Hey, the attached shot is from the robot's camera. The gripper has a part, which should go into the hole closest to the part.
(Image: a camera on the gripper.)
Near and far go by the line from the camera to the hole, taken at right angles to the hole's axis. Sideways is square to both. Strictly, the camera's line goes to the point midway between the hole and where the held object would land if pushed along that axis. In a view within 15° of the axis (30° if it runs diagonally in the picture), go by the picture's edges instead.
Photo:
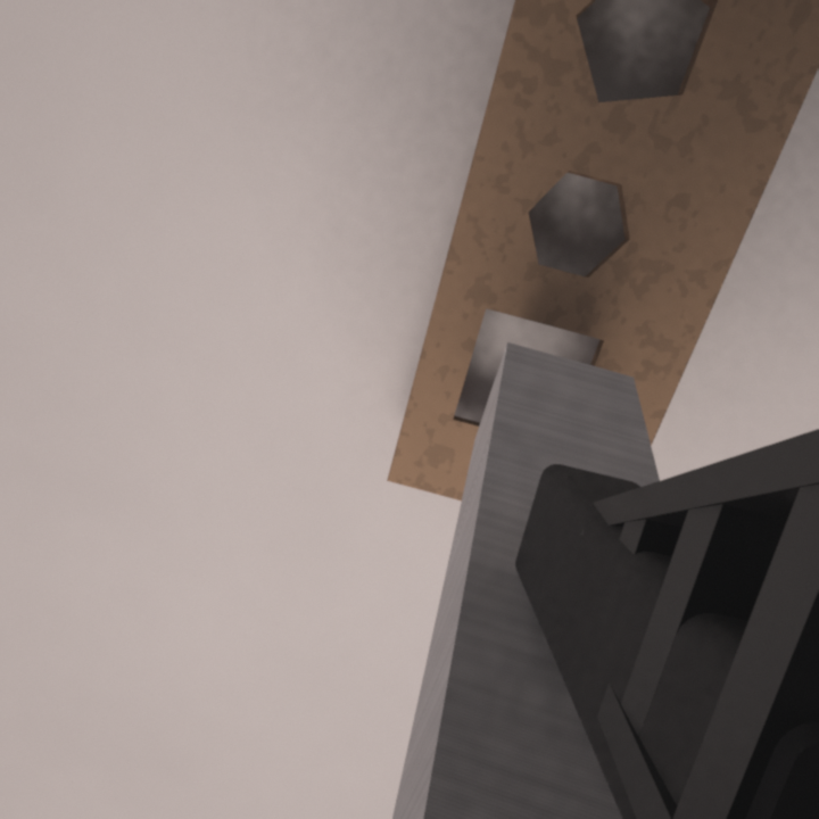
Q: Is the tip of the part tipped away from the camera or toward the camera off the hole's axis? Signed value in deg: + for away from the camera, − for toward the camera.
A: -9
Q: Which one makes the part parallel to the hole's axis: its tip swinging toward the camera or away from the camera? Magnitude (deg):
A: Away, 9°
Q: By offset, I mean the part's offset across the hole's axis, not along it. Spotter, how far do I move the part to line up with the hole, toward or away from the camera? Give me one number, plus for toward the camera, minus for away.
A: +1.6 mm
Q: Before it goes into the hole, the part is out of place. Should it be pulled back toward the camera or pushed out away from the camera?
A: Pulled back
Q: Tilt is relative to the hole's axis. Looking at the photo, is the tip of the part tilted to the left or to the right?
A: To the right.
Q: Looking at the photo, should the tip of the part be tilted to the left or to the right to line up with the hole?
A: To the left.
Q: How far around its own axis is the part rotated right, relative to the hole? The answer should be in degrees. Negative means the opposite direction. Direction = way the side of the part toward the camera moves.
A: -1
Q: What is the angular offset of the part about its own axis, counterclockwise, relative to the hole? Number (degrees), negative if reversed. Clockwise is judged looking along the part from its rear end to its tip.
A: 1
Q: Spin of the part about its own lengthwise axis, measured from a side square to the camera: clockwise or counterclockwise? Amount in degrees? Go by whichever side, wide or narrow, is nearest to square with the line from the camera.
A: Clockwise, 18°
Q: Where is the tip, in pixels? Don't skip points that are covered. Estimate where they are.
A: [548, 407]
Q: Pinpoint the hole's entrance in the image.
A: [525, 381]
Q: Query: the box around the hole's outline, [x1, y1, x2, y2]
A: [452, 308, 604, 449]
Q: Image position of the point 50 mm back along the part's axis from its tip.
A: [542, 708]
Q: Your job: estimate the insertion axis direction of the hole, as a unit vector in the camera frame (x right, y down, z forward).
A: [0.09, -0.31, 0.95]
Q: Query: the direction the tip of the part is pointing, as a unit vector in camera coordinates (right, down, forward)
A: [0.23, -0.53, 0.82]
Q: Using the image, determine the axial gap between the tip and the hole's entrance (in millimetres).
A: 13.5 mm
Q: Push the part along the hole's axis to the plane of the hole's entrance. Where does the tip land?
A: [536, 385]
